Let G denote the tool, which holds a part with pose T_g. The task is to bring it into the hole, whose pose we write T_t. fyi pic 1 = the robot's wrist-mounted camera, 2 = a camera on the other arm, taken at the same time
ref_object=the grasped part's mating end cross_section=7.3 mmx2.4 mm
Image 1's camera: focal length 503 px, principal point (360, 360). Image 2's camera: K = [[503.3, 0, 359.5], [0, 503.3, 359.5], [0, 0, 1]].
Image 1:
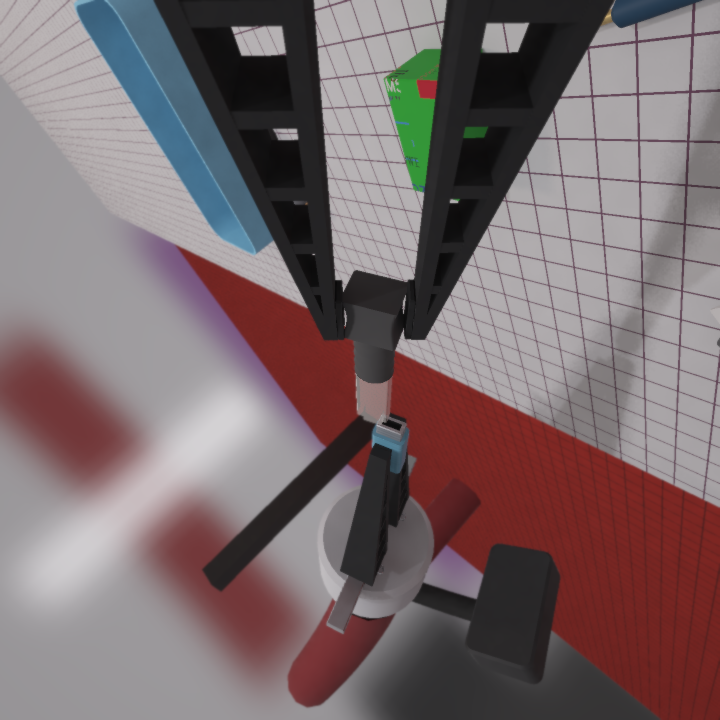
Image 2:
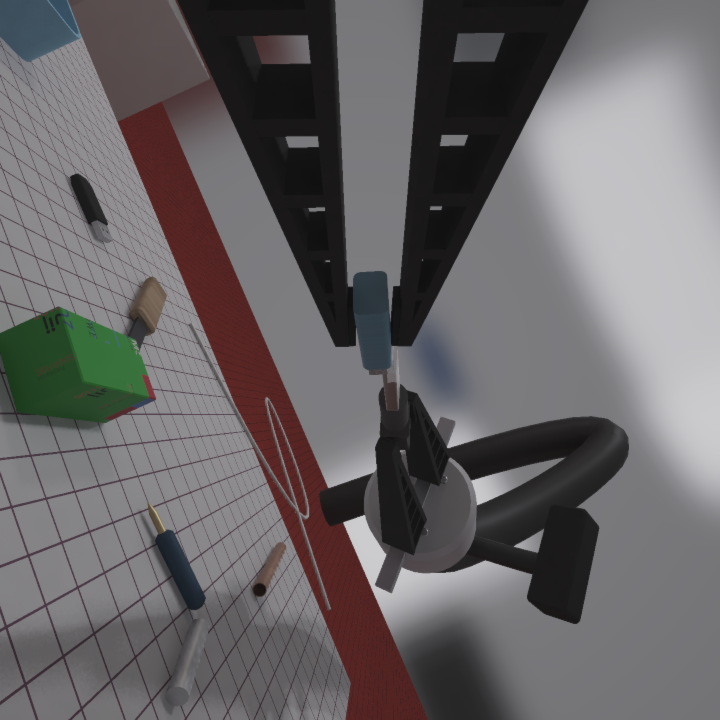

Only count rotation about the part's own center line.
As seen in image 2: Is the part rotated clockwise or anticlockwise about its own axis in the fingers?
Anticlockwise

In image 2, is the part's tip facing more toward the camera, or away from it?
Toward

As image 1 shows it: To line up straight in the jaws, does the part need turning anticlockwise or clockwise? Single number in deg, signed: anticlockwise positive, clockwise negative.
19

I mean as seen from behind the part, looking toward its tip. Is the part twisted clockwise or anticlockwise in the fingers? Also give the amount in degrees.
Clockwise, 19 degrees

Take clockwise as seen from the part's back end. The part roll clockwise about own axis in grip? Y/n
Yes
